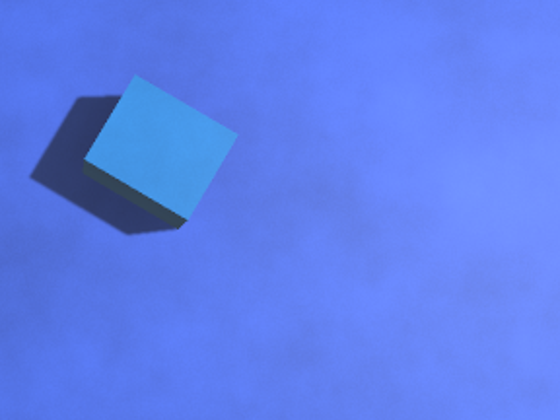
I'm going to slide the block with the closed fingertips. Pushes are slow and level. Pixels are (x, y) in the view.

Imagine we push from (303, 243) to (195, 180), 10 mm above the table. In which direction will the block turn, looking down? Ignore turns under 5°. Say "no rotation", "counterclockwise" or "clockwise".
no rotation
